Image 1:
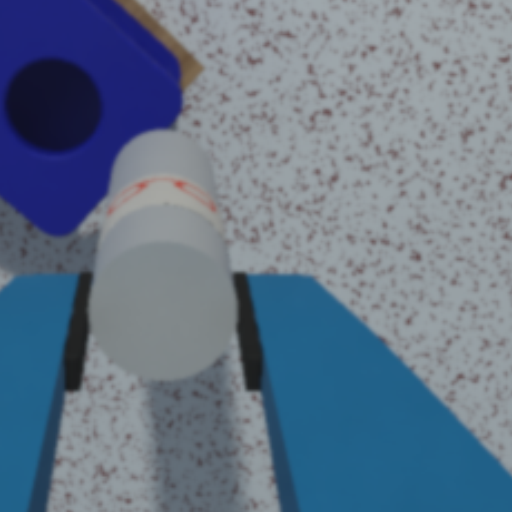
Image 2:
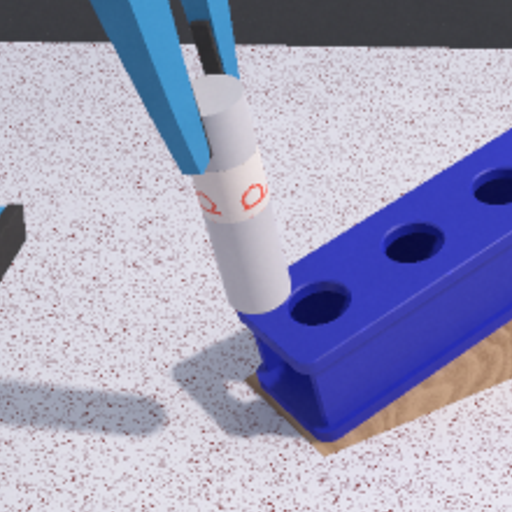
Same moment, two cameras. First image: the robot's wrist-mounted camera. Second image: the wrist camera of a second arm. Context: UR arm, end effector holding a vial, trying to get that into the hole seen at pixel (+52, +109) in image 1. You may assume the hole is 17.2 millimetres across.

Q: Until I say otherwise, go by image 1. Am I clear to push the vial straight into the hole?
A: No. Move the vial 1.9 cm left and 0.7 cm toward the top of the picture. Then guide it straight in.
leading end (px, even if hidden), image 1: [162, 179]
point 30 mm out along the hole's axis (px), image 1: [34, 151]
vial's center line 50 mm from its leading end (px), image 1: [162, 283]
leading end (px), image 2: [259, 293]
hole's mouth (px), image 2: [318, 301]
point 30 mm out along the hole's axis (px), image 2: [295, 216]
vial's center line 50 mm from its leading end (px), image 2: [216, 131]
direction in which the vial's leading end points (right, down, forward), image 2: [0.16, 0.75, 0.64]
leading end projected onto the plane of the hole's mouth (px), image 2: [277, 353]
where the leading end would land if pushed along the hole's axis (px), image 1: [162, 147]
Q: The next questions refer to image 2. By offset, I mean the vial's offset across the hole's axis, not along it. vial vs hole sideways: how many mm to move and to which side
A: 14 mm, right
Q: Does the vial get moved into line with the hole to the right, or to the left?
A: right
